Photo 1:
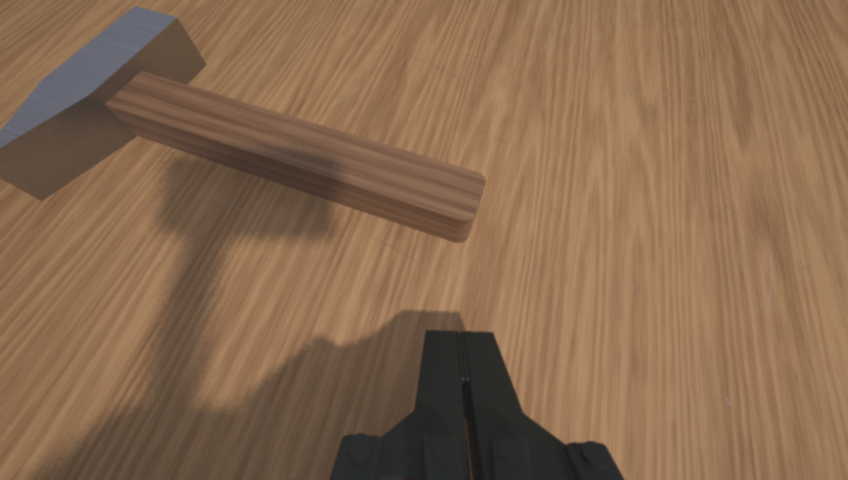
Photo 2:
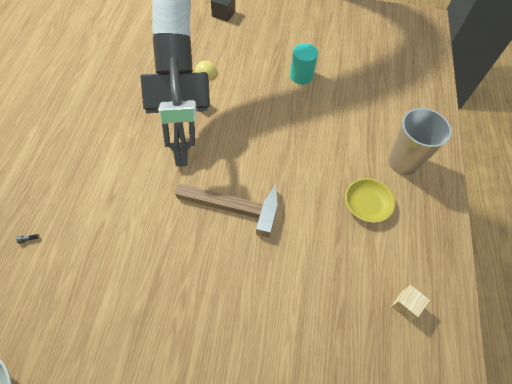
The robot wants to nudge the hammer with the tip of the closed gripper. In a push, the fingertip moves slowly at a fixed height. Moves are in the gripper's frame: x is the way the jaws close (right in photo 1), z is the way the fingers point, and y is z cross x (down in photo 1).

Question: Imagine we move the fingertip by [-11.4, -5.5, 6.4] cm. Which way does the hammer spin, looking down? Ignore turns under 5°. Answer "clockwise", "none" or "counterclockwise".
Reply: counterclockwise

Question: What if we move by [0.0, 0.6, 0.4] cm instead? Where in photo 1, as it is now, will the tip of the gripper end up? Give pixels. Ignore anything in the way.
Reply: [455, 356]
